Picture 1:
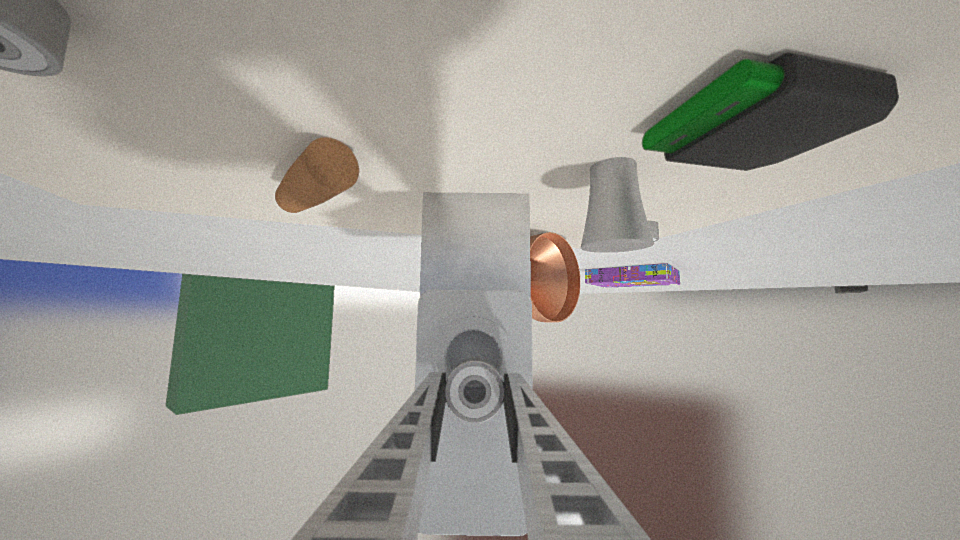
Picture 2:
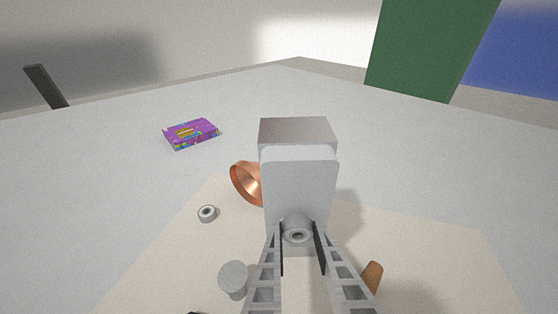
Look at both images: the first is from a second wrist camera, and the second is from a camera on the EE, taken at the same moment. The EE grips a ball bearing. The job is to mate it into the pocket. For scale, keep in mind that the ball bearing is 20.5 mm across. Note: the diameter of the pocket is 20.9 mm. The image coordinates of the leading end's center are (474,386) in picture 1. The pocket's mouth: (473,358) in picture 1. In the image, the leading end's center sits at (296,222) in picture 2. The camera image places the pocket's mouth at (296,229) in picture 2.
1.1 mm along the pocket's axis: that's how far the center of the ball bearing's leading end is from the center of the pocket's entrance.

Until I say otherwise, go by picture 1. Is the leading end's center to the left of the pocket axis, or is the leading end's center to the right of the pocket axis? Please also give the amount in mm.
0.5 mm right
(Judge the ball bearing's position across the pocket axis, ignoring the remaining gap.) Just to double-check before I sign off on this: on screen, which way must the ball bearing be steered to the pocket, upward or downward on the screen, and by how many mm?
Upward, 9.7 mm
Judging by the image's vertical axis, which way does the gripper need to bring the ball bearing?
Up
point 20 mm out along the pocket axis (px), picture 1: (473,366)
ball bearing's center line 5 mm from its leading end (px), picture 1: (474,389)
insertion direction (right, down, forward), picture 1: [0.00, 0.13, 0.99]
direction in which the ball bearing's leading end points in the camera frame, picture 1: [0.00, 0.13, 0.99]
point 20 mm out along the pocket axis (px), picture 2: (299,257)
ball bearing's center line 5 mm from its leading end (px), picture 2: (297,229)
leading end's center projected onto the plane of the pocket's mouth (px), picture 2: (296,221)
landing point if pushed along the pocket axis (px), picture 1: (474,385)
